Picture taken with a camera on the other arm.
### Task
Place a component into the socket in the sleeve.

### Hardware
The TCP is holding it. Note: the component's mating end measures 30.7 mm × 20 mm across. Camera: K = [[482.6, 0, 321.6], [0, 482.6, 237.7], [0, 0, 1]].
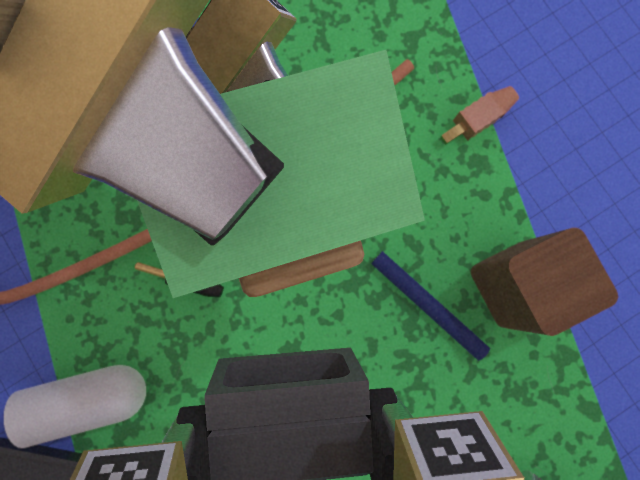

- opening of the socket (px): (286, 368)
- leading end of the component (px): (302, 270)
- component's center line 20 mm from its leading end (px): (280, 195)
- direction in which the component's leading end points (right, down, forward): [0.26, 0.94, 0.23]
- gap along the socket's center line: 25.5 mm
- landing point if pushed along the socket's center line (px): (308, 368)
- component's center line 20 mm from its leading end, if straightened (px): (297, 192)
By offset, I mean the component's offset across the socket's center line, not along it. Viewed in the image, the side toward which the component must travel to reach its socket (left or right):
Left
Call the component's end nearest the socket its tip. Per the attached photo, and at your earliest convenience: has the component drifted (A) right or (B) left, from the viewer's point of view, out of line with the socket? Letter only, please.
A
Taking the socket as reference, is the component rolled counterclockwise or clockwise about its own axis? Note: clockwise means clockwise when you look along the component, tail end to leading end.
counterclockwise
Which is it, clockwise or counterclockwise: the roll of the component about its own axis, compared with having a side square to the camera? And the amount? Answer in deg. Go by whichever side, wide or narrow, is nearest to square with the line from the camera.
3° counterclockwise
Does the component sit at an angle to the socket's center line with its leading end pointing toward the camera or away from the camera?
away
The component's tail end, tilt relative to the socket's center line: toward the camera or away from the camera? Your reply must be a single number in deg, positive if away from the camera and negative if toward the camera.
-9
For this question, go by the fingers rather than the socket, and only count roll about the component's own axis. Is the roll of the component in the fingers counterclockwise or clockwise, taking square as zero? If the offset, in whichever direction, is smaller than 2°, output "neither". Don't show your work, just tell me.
counterclockwise
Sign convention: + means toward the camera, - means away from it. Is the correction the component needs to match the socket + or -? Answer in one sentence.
The correction is -.
